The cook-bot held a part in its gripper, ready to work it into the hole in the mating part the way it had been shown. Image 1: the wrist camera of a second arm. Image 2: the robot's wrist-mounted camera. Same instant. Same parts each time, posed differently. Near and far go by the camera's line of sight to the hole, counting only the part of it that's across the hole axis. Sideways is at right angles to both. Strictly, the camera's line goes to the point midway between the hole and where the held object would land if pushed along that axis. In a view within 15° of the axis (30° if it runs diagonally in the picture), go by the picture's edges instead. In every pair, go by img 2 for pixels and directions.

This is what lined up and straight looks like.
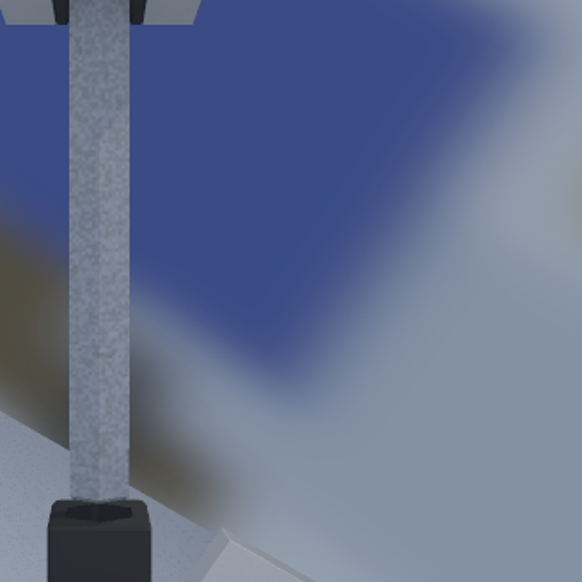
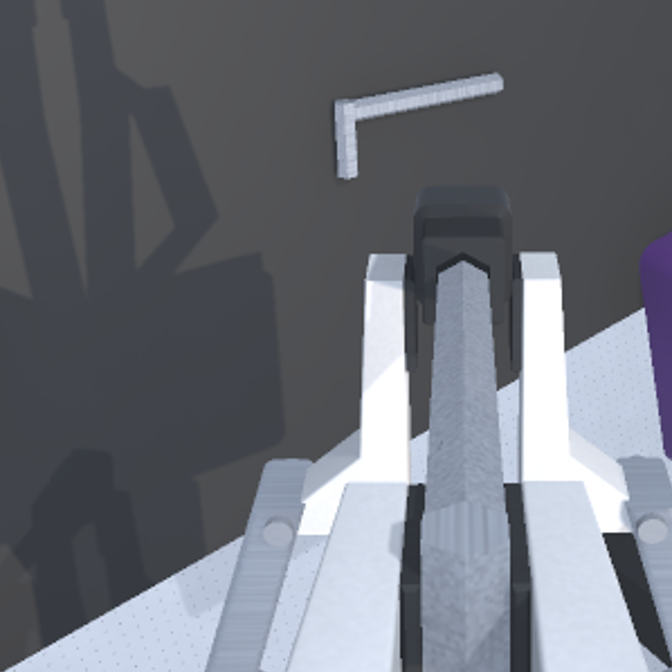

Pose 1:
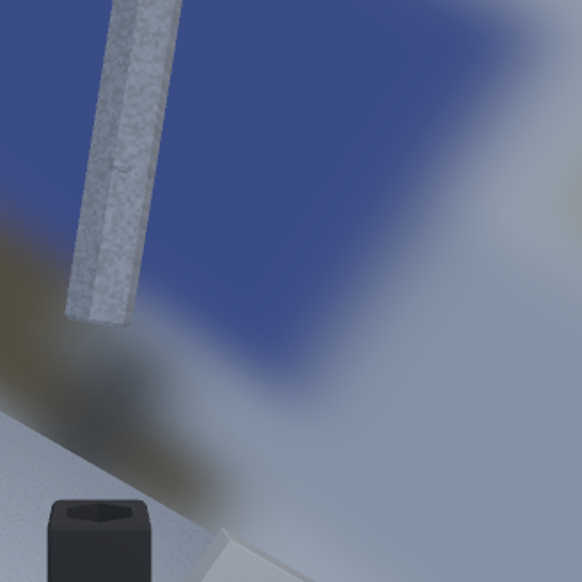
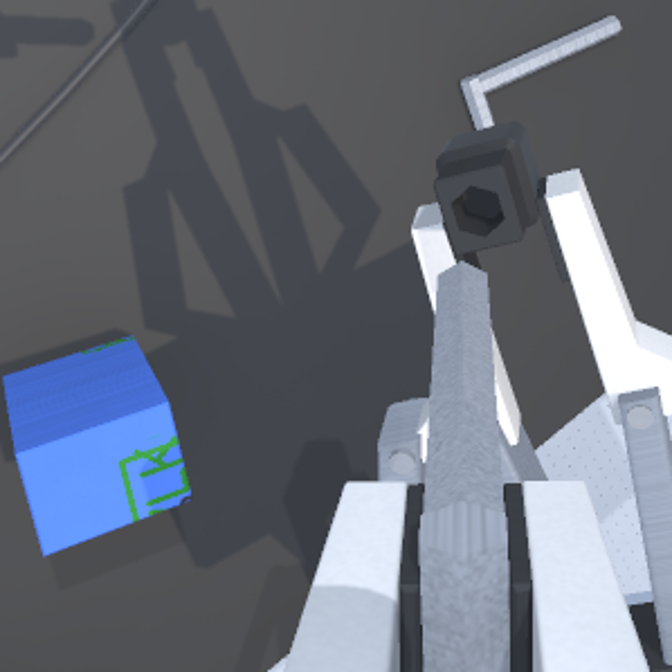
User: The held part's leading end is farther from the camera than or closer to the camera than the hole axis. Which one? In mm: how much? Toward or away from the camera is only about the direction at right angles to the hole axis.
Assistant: Farther, 3.0 mm
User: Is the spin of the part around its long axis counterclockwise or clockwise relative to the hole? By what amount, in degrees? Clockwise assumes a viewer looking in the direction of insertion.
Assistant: Clockwise, 14.6°
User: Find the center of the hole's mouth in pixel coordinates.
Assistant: [477, 211]
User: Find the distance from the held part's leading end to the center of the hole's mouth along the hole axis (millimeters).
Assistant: 21.6 mm

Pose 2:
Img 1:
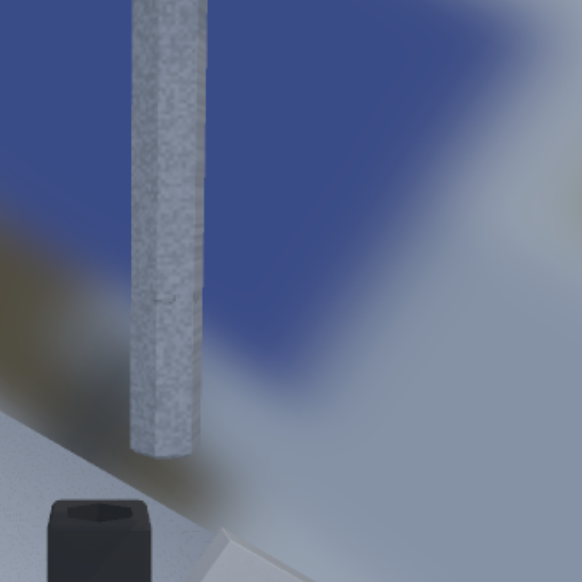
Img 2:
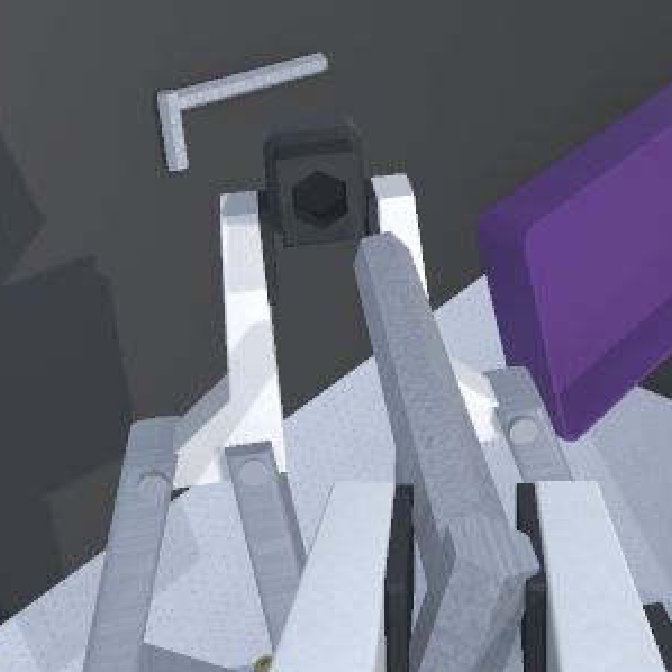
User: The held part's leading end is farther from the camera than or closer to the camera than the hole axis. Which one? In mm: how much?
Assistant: Farther, 7.5 mm
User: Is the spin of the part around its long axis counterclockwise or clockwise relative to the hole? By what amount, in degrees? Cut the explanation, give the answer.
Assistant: Clockwise, 20.0°
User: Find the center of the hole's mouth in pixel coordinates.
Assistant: [319, 200]
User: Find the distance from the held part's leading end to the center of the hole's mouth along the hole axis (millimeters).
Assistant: 8.2 mm

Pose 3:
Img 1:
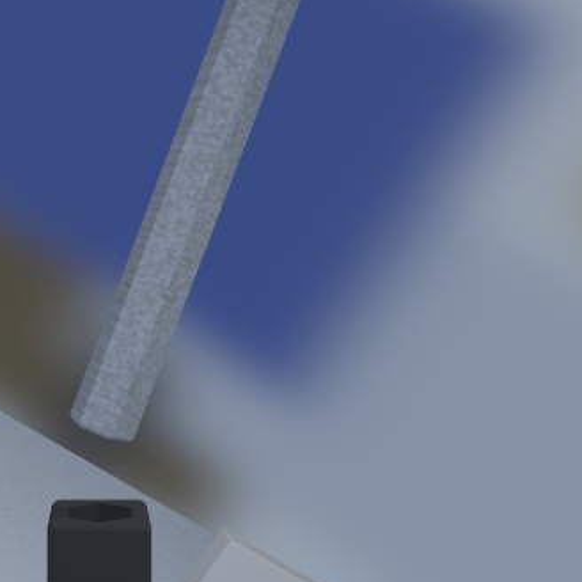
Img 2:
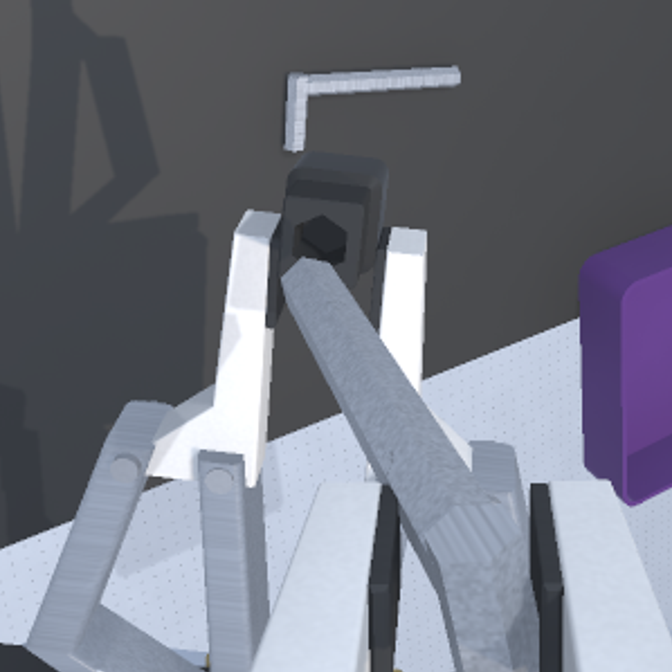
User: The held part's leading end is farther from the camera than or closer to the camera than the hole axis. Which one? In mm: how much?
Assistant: Farther, 2.1 mm
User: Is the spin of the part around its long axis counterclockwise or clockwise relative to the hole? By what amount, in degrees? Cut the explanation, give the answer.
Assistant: Counterclockwise, 18.3°
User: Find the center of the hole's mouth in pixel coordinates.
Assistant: [319, 243]
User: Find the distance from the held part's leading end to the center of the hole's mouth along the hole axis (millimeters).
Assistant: 9.6 mm

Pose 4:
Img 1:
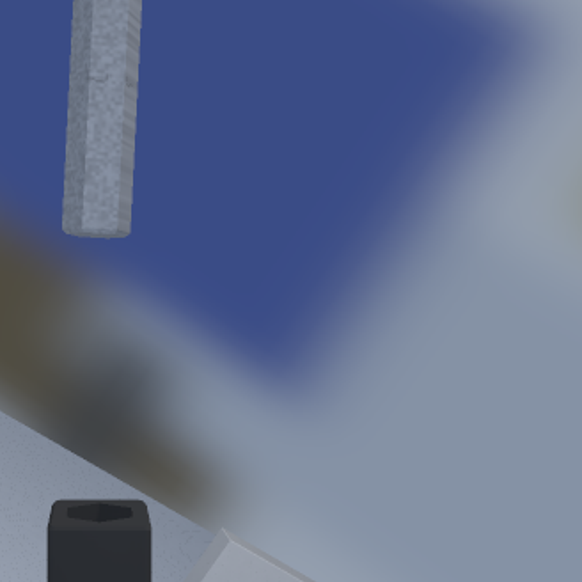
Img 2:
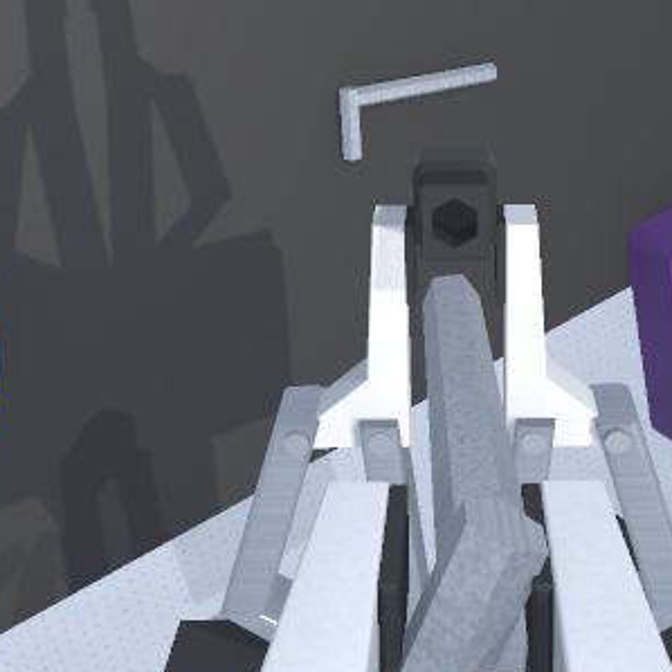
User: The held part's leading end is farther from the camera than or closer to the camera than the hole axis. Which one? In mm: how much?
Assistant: Farther, 1.4 mm
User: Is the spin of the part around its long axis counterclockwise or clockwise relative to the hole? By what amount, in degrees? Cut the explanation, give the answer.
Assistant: Clockwise, 23.3°
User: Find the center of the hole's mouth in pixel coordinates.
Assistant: [454, 223]
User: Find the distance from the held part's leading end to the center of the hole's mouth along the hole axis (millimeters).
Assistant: 31.1 mm

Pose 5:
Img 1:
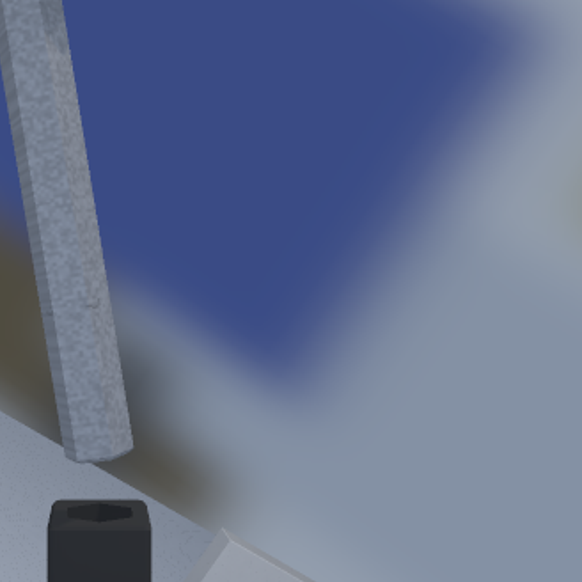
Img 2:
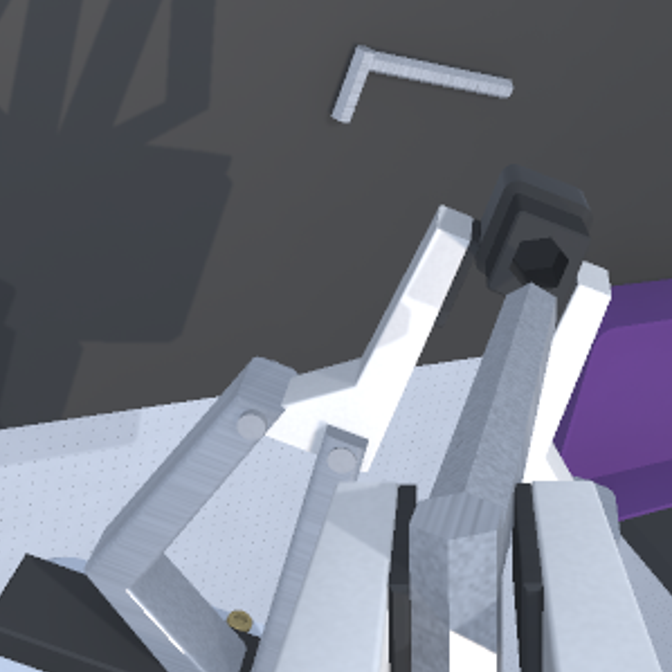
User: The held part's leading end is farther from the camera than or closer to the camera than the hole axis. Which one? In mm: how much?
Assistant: Farther, 3.5 mm
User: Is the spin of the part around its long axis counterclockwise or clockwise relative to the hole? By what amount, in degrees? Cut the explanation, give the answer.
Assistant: Counterclockwise, 22.6°
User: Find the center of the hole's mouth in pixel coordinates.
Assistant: [539, 264]
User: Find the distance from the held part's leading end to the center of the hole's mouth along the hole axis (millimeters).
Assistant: 7.2 mm
